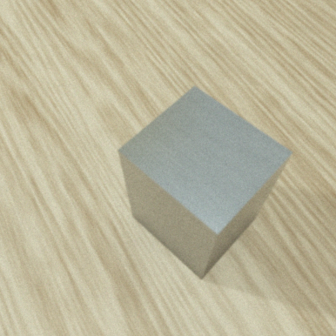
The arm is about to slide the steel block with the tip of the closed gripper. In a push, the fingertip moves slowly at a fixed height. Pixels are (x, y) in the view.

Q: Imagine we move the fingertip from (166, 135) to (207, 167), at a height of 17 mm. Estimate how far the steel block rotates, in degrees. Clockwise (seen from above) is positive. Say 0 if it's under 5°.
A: 35

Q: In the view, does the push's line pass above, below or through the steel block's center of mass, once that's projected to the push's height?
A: Above it

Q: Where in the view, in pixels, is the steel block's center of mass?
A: (198, 190)
